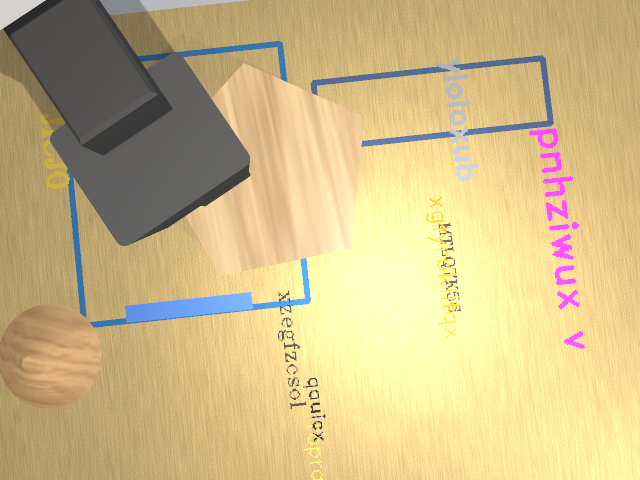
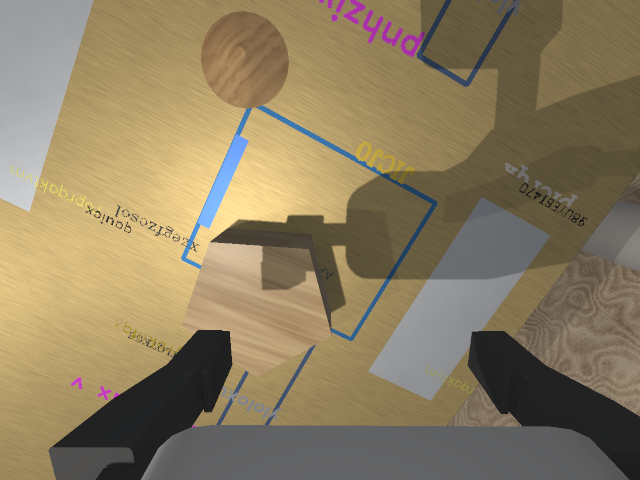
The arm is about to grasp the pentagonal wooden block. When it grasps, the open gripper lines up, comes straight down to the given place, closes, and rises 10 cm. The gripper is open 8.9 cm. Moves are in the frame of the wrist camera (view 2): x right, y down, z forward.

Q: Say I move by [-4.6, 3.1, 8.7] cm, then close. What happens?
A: It slips out as the fingers close.

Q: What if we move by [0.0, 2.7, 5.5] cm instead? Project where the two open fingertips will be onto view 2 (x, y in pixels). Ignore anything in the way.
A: [258, 364] and [422, 365]

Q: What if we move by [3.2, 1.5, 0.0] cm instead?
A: [315, 387] and [554, 388]

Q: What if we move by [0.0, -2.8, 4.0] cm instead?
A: [253, 264] and [432, 265]

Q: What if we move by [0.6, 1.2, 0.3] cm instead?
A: [250, 376] and [482, 376]

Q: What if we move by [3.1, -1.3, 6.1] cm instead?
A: [315, 289] and [474, 289]

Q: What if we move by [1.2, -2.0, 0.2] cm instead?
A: [263, 293] and [497, 294]

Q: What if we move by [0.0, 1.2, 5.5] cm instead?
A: [258, 336] and [423, 336]

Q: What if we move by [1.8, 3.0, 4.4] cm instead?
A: [290, 377] and [466, 378]
